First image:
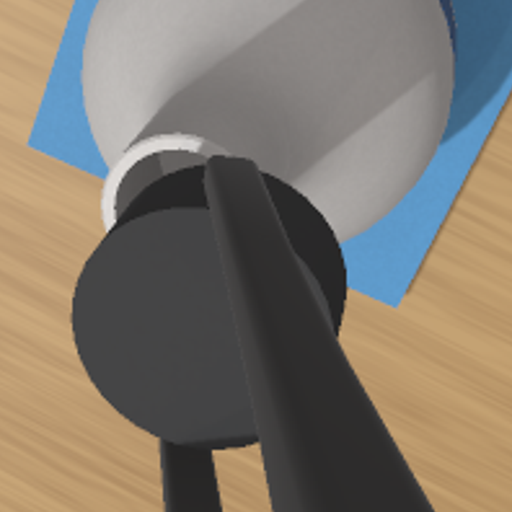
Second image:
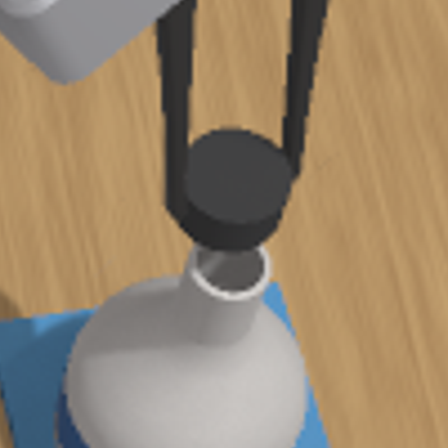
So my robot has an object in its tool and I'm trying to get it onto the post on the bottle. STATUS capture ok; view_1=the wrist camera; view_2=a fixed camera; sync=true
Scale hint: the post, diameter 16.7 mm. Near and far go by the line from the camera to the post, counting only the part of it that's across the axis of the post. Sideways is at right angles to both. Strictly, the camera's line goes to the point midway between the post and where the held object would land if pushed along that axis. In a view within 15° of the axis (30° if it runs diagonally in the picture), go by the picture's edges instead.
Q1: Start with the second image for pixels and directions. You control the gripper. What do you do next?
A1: Move the object 4.5 mm to the right and 5.2 mm toward the viewer. Then push it straight on.
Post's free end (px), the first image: [179, 213]
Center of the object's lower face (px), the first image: [225, 277]
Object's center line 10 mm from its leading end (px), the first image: [202, 324]
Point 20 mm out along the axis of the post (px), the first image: [127, 298]
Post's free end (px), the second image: [230, 263]
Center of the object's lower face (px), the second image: [225, 205]
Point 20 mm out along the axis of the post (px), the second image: [249, 210]
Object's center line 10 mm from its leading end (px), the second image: [234, 179]
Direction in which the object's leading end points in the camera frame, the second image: [0.03, 0.48, 0.88]
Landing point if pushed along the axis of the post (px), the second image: [215, 235]
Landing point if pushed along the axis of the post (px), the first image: [246, 231]

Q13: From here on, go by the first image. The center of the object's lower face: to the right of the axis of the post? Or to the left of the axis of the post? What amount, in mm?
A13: Right, 6.7 mm
